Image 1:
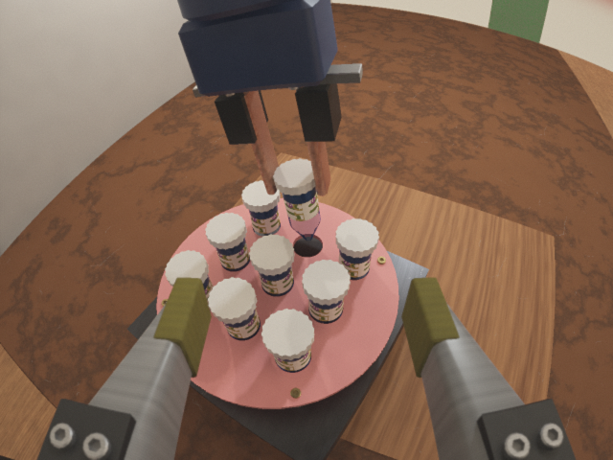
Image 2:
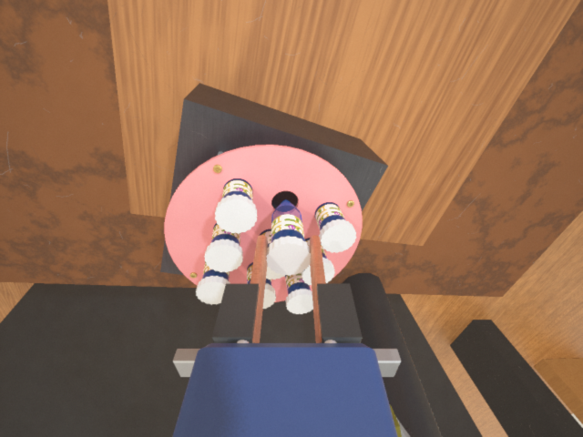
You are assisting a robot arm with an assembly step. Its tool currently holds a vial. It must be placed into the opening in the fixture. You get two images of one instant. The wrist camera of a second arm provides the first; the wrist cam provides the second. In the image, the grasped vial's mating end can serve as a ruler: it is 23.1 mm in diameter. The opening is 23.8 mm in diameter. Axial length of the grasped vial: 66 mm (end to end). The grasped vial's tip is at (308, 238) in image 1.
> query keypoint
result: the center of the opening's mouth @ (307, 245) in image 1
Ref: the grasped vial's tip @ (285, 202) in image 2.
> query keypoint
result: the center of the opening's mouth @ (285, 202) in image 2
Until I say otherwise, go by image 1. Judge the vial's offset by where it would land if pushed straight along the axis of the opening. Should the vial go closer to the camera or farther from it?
Closer
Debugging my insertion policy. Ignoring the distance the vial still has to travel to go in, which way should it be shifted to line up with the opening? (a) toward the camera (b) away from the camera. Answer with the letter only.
a
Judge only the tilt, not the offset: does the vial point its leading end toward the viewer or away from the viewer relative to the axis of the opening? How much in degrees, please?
0°
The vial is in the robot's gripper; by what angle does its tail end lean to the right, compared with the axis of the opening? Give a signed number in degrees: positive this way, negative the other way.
-5
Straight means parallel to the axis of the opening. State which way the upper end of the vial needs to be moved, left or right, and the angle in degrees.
Right, 5 degrees
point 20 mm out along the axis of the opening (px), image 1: (306, 228)
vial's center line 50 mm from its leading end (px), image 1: (299, 190)
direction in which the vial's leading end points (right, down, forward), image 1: [0.13, 0.65, 0.75]
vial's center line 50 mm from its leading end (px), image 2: (287, 243)
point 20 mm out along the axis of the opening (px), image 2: (287, 216)
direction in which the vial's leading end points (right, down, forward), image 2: [-0.04, -0.60, 0.80]
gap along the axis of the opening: 5 mm
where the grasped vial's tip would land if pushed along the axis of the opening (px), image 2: (285, 199)
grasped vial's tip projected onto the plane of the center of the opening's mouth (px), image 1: (308, 242)
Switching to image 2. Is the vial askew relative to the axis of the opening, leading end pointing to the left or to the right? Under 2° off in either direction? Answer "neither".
right
